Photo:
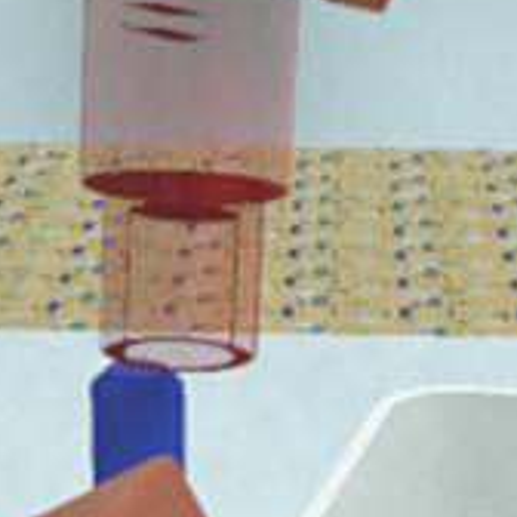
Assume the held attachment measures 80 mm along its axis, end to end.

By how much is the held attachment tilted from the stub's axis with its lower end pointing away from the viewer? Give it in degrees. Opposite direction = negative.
-2
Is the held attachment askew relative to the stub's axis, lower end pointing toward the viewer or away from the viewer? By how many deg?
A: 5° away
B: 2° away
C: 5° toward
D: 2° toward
D
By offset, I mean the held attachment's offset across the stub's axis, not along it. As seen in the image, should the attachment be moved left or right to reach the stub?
Left
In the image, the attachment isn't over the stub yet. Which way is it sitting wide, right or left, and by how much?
Right, 3.6 mm
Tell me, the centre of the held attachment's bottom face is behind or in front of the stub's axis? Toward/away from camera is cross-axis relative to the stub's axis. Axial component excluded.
in front
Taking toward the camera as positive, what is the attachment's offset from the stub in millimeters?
10.1 mm
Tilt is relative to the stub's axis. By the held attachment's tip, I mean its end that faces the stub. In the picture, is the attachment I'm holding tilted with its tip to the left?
Yes
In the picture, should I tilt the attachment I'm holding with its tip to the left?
No
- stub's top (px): (137, 367)
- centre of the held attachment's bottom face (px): (178, 354)
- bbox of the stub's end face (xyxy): [106, 358, 168, 376]
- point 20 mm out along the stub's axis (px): (133, 143)
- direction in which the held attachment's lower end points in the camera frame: [-0.06, 0.94, 0.33]
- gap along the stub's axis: 4.1 mm
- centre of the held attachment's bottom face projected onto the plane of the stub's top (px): (178, 400)
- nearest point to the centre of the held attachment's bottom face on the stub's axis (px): (136, 322)
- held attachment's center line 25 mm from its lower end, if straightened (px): (175, 56)
